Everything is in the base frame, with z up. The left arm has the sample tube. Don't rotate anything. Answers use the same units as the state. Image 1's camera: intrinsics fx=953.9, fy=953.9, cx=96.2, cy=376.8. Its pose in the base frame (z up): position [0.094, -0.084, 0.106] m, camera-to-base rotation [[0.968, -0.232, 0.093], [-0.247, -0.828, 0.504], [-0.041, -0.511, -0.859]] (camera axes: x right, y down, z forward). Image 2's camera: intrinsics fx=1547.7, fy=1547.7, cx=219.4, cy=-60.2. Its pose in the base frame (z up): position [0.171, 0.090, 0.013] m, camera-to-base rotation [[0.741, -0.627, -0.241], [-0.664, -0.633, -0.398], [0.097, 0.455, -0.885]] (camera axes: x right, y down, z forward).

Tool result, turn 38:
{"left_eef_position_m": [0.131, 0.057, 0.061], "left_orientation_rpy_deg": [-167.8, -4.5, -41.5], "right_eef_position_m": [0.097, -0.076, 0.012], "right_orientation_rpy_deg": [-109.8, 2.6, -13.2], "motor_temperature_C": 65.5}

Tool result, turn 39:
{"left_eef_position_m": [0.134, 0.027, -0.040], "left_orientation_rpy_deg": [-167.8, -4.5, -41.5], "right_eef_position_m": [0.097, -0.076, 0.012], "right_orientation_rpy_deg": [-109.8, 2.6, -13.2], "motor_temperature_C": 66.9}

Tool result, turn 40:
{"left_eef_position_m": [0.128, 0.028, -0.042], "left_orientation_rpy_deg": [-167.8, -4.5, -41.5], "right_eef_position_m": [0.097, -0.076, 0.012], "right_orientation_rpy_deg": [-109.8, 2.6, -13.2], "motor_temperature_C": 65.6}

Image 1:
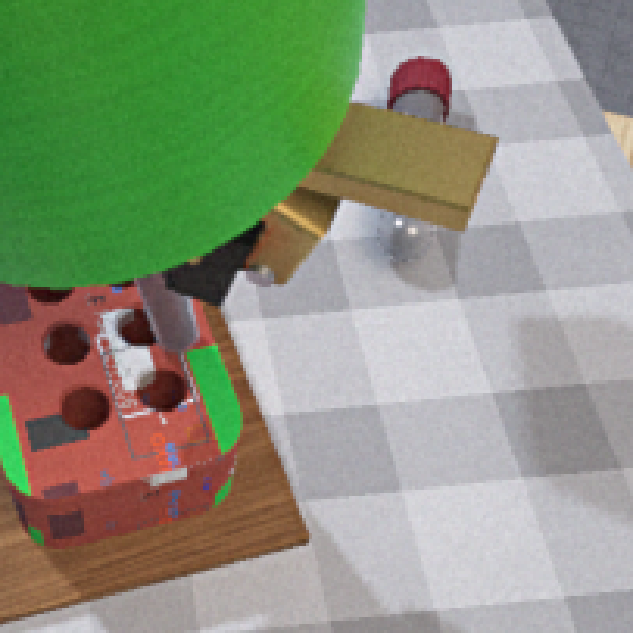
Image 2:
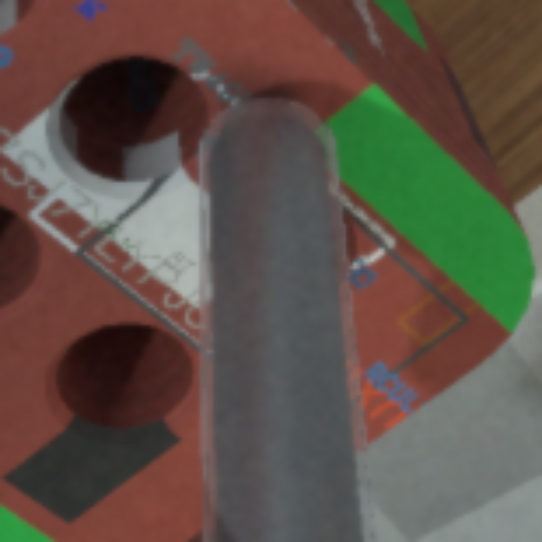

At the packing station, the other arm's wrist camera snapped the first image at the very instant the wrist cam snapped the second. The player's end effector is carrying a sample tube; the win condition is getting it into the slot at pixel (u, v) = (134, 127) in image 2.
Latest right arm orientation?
[-109.8, 2.6, -13.2]
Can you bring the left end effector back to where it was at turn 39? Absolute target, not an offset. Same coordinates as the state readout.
[0.134, 0.027, -0.040]
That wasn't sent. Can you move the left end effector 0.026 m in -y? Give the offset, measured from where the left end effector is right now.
[0.000, -0.026, 0.000]
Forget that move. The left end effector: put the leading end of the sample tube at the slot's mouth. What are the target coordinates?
[0.121, 0.035, -0.044]
